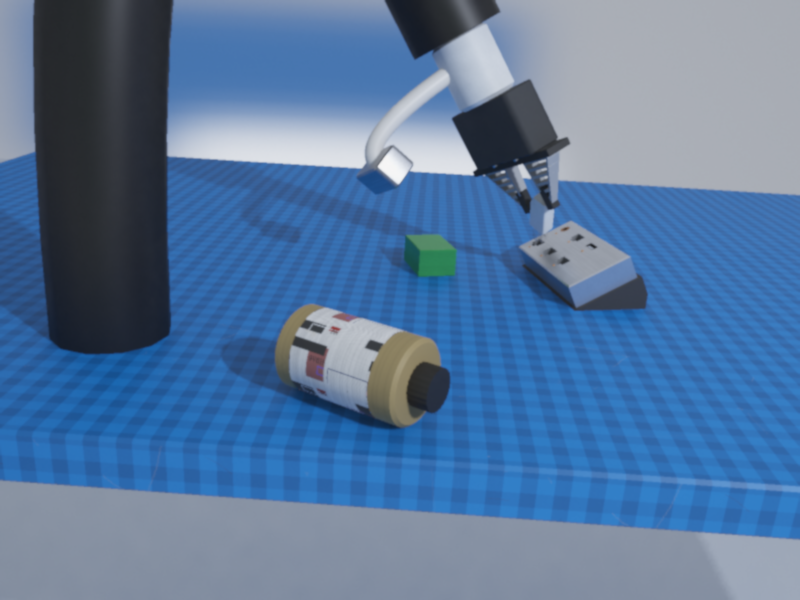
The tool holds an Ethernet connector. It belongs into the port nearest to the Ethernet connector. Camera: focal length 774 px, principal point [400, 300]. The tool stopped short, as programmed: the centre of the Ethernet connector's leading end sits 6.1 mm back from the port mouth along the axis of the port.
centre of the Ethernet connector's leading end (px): [539, 237]
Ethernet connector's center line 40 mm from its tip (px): [542, 206]
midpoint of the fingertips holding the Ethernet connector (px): [542, 209]
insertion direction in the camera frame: [0.40, 0.83, 0.40]
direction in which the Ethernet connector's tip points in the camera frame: [0.10, 0.55, 0.83]
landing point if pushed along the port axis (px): [542, 243]

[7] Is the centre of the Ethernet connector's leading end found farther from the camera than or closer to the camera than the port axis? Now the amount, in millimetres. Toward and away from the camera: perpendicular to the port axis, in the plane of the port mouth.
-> closer, 4.3 mm

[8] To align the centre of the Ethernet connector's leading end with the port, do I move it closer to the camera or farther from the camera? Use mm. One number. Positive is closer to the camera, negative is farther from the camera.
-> -4.3

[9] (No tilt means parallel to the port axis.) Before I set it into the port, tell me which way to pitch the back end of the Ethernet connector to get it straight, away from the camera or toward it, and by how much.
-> Away from the camera by 31.1°

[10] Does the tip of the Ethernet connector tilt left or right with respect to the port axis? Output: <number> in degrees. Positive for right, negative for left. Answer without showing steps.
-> -15.0

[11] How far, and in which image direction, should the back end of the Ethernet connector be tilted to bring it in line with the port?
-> 15.0° to the left

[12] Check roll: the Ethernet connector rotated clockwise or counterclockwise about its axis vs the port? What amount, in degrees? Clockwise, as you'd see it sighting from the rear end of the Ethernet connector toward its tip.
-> Hard to tell from this view: probably between 4.0° counterclockwise and 38.0° counterclockwise. A closer look or another angle would help.
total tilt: 34.2°
